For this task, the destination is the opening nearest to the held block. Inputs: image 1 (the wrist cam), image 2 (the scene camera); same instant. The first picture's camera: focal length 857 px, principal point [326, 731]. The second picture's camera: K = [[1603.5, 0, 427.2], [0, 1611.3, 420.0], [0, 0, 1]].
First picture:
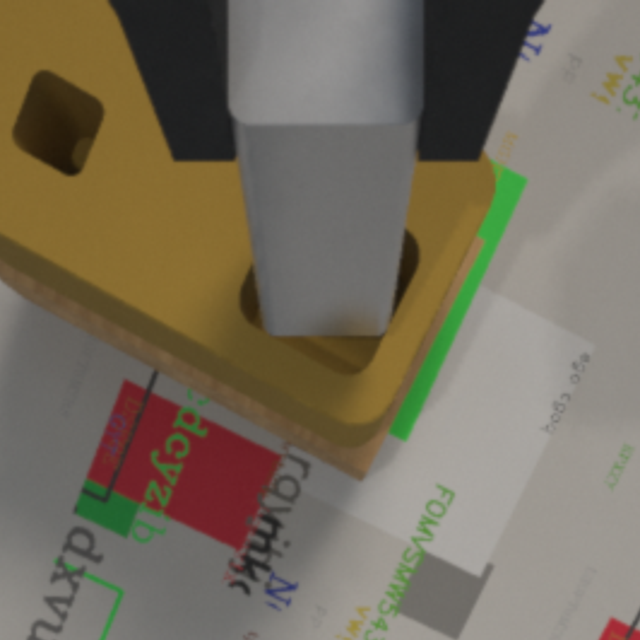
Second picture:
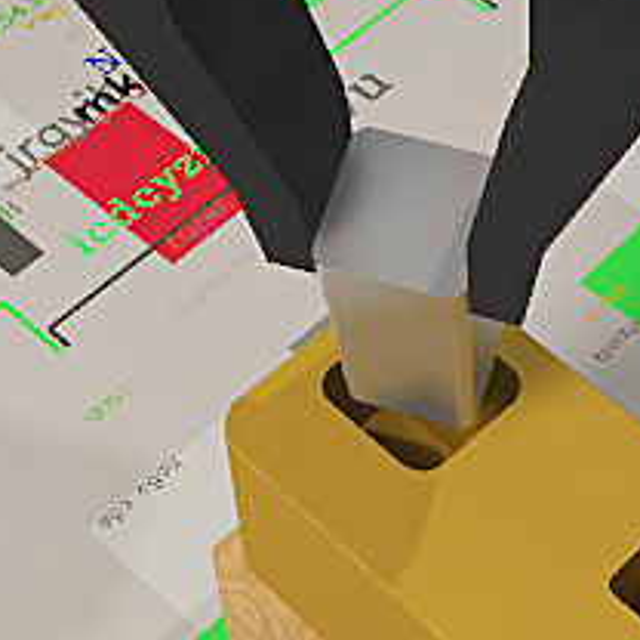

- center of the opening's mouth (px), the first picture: [328, 278]
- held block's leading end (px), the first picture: [326, 271]
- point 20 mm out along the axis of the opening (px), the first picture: [328, 248]
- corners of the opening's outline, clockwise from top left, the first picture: [296, 164], [430, 242], [359, 385], [229, 312]
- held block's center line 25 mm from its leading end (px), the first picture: [326, 195]
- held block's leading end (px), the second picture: [427, 354]
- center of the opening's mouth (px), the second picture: [421, 384]
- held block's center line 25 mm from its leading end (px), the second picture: [420, 301]
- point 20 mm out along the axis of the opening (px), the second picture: [423, 326]
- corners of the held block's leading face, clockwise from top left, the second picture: [383, 279], [509, 311], [472, 431], [343, 397]
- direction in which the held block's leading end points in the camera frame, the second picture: [0.05, 0.34, 0.94]
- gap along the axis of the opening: 9.3 mm
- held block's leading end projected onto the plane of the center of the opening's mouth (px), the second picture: [426, 380]
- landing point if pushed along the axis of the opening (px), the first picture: [326, 284]
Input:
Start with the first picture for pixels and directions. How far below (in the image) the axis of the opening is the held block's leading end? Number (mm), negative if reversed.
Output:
1.2
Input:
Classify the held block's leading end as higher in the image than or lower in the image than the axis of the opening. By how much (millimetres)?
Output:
lower, 1.2 mm
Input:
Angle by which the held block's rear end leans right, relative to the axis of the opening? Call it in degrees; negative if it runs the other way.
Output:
0
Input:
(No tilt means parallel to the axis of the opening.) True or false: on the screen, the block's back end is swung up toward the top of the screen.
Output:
True
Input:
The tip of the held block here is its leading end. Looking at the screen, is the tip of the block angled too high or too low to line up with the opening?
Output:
Too low
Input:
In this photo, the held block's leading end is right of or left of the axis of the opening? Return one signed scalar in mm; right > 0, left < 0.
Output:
-0.6
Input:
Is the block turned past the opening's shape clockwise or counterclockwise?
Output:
counterclockwise
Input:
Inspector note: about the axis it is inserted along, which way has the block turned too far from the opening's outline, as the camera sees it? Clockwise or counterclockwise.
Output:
counterclockwise
